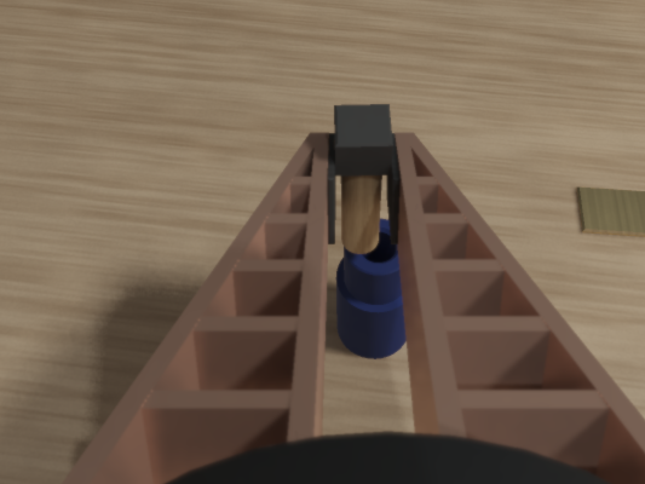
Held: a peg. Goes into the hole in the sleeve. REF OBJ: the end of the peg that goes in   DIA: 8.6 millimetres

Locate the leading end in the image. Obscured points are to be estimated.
[359, 239]

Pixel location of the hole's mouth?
[377, 245]

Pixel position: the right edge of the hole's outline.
[396, 245]

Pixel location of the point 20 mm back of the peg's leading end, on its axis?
[361, 187]

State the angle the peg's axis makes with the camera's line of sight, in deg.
34

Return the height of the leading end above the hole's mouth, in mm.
7

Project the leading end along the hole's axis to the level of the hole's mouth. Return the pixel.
[359, 255]

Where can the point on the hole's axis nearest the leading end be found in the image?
[378, 229]

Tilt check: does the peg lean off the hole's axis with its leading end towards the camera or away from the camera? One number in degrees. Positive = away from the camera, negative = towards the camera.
0

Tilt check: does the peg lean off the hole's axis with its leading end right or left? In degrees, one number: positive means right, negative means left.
0

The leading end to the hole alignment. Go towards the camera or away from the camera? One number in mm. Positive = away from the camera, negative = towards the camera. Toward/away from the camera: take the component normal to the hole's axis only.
+3
